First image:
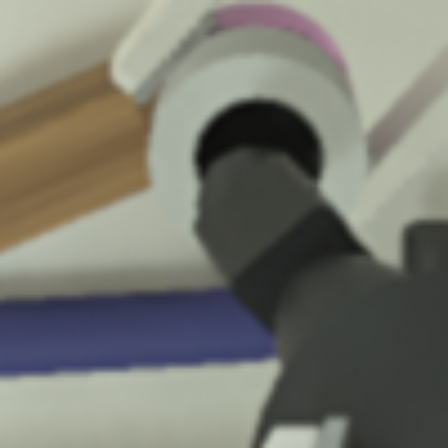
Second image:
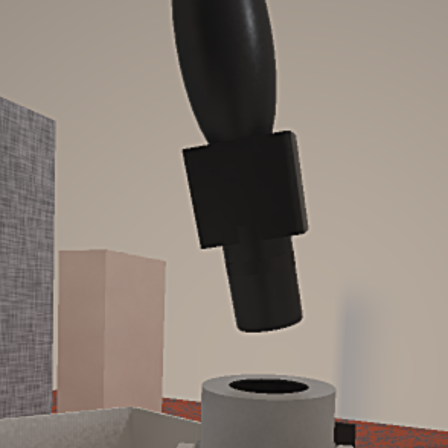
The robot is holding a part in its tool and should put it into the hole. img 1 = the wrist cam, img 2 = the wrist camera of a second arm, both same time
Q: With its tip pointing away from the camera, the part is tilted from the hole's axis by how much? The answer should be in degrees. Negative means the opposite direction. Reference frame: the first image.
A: -2
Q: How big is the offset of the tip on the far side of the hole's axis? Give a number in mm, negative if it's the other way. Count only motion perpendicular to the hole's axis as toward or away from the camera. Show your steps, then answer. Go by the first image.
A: The first image: tip at (251, 199), hole at (259, 159)
The second image: tip at (270, 323), hole at (268, 385)
Let g be the gap along the axis, d the offset away from the first image's camera, and s the offset to the right in the first image
s ≈ -1.0 mm
In the first image it looks 4.6 mm out along the axis: 0.28 g + 0.96 d + 0.01 s = 4.6
In the second image it looks 12.2 mm out along the axis: 0.98 g + 0.14 d - 0.13 s = 12.2
Solving: g = 12.1 mm, d = 1.3 mm
So: 1.3
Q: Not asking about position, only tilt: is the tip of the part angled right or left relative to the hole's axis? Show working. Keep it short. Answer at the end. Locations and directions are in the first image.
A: Tip at (251, 199)
50 mm back along its center line: (385, 374)
If it were straight, that would be at (253, 372)
The difference has a component of 133.1 px right
At about 11.41 px/mm, that's 133.1 / 11.41 = 11.7 mm
Its tail end leans asin(11.7 / 50) = 14° that way, so its tip points left
So: Left
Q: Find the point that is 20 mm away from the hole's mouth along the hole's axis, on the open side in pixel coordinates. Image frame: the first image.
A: (260, 209)
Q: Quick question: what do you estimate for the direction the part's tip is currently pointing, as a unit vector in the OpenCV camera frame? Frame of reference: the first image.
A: [-0.42, -0.33, 0.85]
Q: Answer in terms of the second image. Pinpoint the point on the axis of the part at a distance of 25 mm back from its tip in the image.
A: (248, 192)
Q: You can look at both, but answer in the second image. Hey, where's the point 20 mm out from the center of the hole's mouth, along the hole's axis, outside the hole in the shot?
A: (272, 283)
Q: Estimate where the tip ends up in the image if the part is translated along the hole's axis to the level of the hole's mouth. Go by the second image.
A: (268, 384)
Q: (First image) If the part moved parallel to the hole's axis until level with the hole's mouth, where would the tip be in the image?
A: (251, 170)
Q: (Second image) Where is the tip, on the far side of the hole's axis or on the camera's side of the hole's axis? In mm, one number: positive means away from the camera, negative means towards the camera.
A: 1.6
